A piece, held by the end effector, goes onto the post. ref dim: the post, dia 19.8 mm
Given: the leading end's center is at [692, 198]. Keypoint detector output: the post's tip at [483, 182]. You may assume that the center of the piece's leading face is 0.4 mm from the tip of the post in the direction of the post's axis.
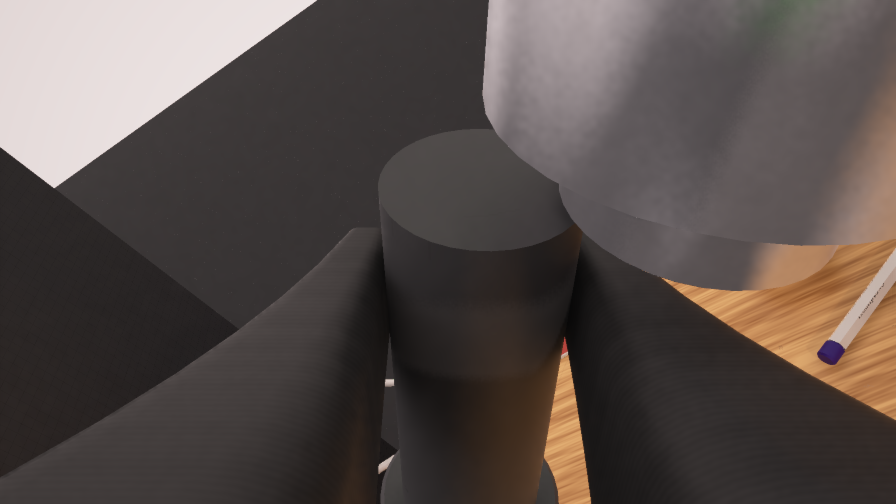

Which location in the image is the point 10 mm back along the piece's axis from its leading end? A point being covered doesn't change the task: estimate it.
[726, 98]
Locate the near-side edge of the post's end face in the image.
[458, 248]
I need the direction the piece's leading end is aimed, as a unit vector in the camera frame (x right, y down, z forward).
[-0.03, 0.75, 0.66]
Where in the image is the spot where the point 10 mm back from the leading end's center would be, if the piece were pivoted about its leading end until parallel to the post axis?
[722, 98]
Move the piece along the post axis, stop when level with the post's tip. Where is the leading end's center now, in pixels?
[691, 202]
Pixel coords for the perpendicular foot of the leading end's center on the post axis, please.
[483, 178]
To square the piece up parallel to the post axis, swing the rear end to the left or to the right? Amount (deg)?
2° left
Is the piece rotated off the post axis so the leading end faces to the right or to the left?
left
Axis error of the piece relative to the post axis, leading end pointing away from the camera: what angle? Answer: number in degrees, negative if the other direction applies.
0
